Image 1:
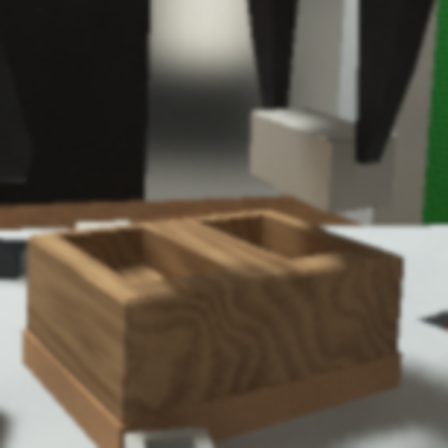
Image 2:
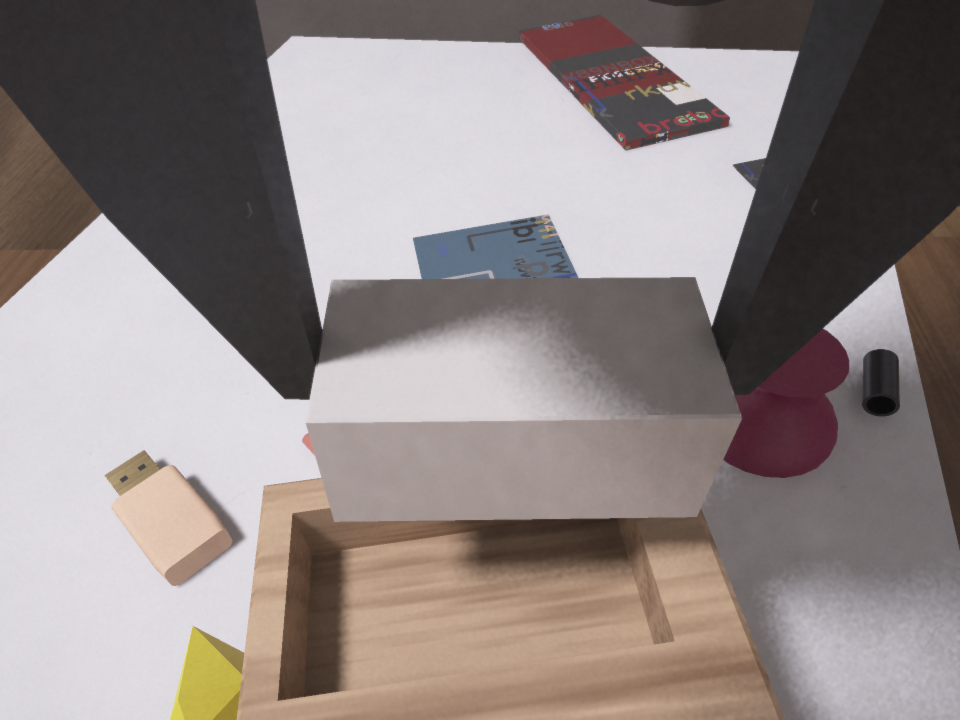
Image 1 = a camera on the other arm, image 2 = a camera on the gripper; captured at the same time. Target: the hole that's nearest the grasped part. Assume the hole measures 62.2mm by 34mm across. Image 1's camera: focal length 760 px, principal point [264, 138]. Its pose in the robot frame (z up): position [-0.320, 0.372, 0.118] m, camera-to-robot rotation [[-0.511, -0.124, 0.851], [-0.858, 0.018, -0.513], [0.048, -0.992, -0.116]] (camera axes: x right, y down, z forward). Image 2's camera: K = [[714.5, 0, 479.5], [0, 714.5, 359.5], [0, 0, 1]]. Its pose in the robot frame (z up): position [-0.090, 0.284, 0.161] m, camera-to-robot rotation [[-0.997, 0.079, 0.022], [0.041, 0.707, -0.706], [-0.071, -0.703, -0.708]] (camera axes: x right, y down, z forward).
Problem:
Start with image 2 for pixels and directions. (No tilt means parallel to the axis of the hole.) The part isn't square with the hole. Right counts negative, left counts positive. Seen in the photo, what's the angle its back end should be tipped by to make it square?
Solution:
4.2°
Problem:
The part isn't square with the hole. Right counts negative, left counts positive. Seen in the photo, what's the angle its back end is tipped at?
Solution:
-4.2°
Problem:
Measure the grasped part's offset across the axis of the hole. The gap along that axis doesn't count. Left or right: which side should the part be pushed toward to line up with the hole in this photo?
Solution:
left
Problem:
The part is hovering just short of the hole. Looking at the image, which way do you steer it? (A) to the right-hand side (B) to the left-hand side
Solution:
B
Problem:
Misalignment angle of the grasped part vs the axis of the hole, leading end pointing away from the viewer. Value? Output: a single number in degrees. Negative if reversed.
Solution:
+3.2
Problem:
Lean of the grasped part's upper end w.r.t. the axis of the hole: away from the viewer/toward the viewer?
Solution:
toward
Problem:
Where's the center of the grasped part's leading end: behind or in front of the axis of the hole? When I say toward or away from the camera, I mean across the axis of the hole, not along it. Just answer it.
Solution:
behind
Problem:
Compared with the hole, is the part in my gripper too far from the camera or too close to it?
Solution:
It's too far from the camera.
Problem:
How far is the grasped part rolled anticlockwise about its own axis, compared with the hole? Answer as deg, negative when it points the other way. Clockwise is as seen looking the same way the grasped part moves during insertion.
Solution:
-5.9
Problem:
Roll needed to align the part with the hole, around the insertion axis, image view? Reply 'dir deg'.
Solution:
ccw 5.9
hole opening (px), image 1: [274, 234]
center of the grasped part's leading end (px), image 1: [316, 189]
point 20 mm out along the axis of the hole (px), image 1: [276, 182]
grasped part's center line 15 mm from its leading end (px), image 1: [318, 150]
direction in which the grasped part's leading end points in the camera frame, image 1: [-0.04, 0.98, 0.21]
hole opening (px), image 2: [466, 571]
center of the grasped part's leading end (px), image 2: [511, 447]
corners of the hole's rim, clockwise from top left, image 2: [292, 513], [619, 467], [674, 641], [277, 700]
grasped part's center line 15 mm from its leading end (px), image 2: [515, 389]
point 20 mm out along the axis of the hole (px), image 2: [455, 506]
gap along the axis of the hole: 18.5 mm
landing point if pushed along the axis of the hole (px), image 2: [515, 510]
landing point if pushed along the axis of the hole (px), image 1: [313, 237]
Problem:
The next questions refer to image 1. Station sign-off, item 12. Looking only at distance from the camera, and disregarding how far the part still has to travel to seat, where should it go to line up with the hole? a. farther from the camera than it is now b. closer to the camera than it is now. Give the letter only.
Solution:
a
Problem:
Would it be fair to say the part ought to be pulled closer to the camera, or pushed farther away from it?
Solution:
pushed
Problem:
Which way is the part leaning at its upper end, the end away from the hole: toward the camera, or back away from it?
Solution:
Toward the camera
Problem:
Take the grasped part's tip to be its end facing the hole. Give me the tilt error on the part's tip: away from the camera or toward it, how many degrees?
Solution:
Away from the camera, 5.3°
